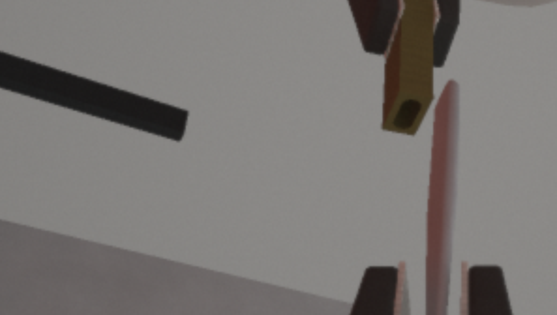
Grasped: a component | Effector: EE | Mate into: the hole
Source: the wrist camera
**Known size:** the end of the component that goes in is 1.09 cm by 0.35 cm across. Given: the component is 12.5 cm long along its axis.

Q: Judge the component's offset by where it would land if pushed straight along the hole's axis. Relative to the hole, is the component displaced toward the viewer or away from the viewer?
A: Toward the viewer
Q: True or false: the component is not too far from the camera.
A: True
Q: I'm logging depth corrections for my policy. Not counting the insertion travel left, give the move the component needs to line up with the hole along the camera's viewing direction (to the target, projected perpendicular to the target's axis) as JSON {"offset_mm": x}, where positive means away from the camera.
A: {"offset_mm": 11.3}
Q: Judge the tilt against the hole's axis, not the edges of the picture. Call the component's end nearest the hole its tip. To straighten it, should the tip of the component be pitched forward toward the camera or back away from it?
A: The tip should be pitched forward toward the camera.
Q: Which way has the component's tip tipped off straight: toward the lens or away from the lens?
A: Away from the lens, by 14°.
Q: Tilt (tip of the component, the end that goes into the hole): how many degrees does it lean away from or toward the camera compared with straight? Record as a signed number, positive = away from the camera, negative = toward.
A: 14°
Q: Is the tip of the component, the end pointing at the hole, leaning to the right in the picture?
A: Yes
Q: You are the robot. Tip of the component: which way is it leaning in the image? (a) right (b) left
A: a
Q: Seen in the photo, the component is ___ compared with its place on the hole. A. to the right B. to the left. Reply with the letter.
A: A
